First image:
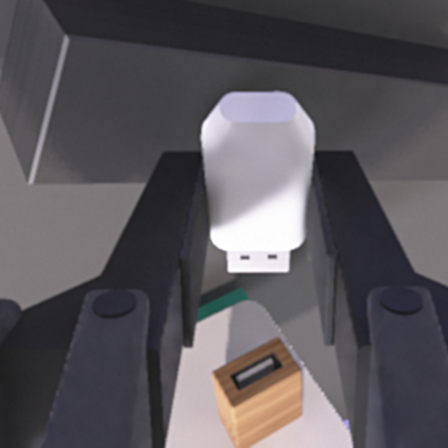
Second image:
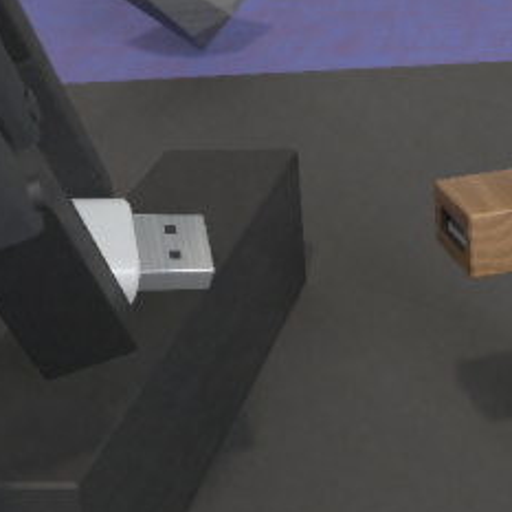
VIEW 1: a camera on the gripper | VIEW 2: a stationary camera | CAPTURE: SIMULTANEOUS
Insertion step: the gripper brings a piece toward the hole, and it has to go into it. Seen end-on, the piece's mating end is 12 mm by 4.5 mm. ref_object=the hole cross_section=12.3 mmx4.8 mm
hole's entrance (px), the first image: (256, 370)
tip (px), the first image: (258, 262)
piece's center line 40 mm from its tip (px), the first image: (258, 129)
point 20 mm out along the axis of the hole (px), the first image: (251, 319)
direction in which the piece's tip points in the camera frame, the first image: [-0.02, 0.70, 0.71]
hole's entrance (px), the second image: (452, 229)
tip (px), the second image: (206, 251)
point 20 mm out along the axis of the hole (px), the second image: (335, 249)
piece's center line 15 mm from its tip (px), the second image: (109, 252)
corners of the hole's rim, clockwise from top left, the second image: (439, 204), (463, 227), (464, 255), (441, 230)
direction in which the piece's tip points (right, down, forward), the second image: [0.88, 0.05, 0.47]
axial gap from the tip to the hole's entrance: 41 mm
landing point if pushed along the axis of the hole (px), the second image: (448, 211)
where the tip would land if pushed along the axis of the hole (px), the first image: (267, 376)

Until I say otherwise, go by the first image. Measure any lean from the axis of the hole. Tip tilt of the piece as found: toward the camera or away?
As found, the tip is tilted 11° away from the camera.

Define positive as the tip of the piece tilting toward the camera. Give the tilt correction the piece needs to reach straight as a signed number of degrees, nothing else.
11

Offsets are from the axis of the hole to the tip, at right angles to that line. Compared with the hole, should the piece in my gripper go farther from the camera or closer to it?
It should go farther from the camera.

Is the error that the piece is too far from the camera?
No

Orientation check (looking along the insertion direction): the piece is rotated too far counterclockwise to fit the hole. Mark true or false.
False

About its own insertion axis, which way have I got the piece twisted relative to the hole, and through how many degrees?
Clockwise, through 29 degrees.

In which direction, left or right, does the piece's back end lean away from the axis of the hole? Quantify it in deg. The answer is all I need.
right, 2 degrees

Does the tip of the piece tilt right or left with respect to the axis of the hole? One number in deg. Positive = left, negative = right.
+2

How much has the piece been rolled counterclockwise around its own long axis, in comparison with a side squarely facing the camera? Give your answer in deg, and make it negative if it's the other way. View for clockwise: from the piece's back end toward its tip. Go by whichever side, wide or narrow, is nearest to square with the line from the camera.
0

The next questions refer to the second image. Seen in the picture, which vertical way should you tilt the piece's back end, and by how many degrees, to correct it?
Down, 9°

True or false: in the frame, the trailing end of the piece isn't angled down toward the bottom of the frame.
True
